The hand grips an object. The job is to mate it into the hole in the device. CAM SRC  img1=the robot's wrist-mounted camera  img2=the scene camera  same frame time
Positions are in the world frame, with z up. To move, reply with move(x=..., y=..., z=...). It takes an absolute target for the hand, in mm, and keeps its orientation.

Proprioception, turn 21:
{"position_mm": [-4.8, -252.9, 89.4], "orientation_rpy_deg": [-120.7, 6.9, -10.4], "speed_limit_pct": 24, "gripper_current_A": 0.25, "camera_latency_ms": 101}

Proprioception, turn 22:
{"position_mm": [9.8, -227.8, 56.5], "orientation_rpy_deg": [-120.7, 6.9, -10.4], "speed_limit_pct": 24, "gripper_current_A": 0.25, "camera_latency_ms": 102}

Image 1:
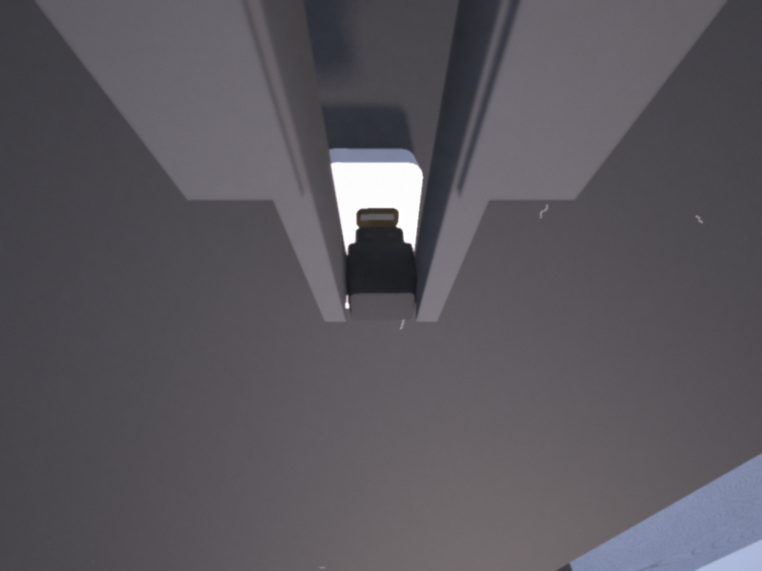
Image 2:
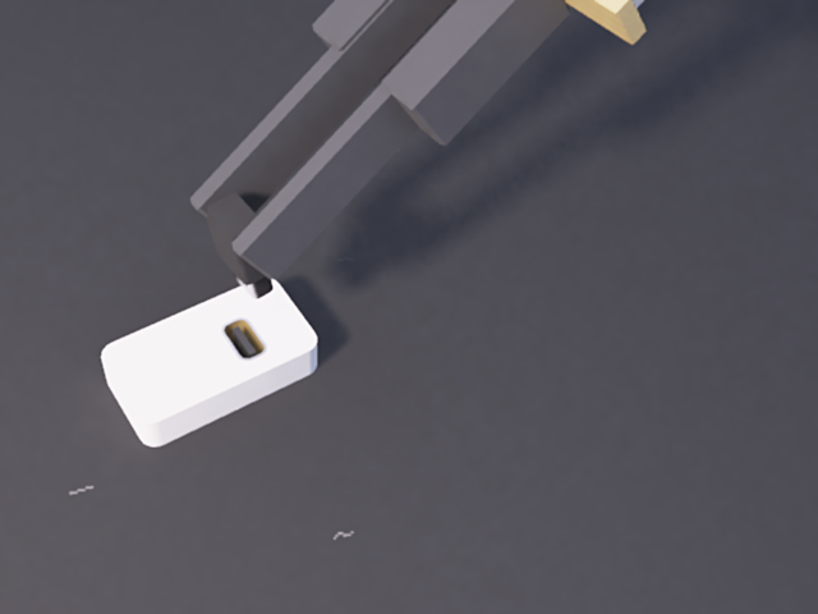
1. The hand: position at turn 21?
[-4.8, -252.9, 89.4]
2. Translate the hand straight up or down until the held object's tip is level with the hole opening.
move(x=9.8, y=-227.8, z=33.7)
